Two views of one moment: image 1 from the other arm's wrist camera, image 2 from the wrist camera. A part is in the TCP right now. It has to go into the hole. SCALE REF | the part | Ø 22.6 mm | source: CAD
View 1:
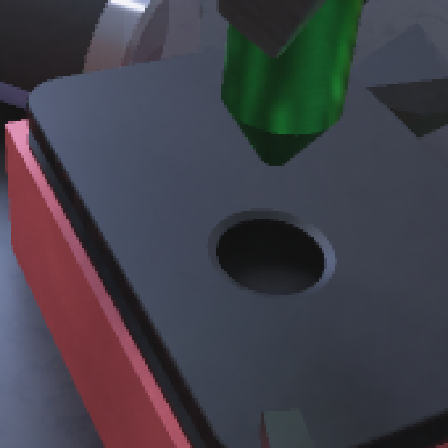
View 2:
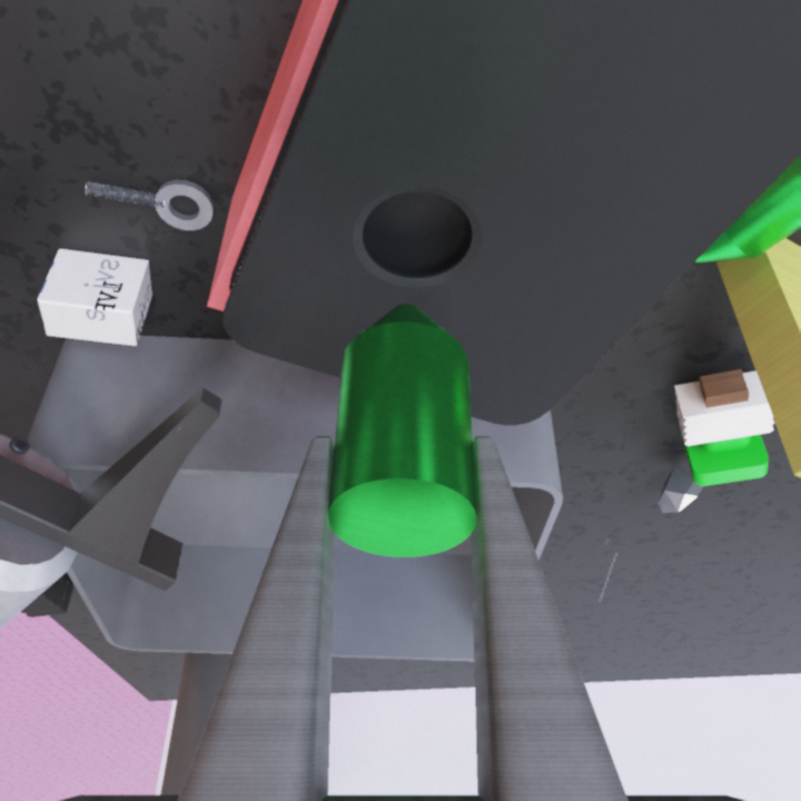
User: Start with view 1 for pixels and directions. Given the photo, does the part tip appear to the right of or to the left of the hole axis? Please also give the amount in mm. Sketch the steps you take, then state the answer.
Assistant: Tip at (273, 157), hole at (271, 252)
Gap along the axis ≈ 24.6 mm
Pushed straight in, it lands at (256, 251)
Its miss has a component of 15.6 px to the left
Scale that way ≈ 4.76 px/mm
Offset = 15.6 / 4.76 = 3.3 mm
Answer: Left, 3.3 mm

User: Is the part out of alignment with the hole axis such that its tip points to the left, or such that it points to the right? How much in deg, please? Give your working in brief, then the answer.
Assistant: Tip at (273, 157)
20 mm back along its center line: (286, 69)
If it were straight, that would be at (289, 69)
The difference has a component of 2.4 px to the left
At about 5.59 px/mm, that's 2.4 / 5.59 = 0.4 mm
Its tail end leans asin(0.4 / 20) = 1° that way, so its tip points to the right
Answer: Right, 1°

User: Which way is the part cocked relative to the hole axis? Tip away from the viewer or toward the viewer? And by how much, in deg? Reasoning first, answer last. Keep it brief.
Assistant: If it were straight, the part would be seen about 54° from end-on
It's seen about 54° from end-on
Its tail end leans 54 - 54 = 0°
Answer: 0°
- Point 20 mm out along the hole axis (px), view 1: (287, 177)
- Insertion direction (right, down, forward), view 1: [-0.02, 0.69, 0.72]
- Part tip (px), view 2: (406, 314)
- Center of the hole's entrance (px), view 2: (417, 240)
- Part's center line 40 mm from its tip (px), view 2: (402, 492)
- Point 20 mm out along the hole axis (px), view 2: (417, 306)
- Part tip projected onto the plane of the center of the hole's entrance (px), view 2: (406, 230)
